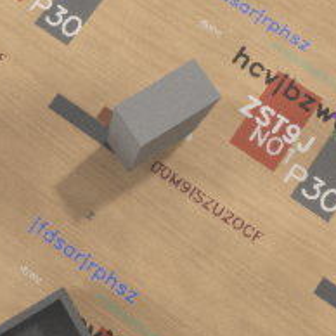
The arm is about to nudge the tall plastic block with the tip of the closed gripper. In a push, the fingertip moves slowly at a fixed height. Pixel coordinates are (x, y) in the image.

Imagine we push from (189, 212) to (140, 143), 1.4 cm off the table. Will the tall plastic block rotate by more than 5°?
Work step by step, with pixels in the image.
In the image, it goes mostly up.
The center of mass is at (157, 120). Projected to the push's height, it's at (152, 130).
The push's line passes left of the center of mass.
Pushing up, left of the center of mass, turns it clockwise.
Answer: Yes.
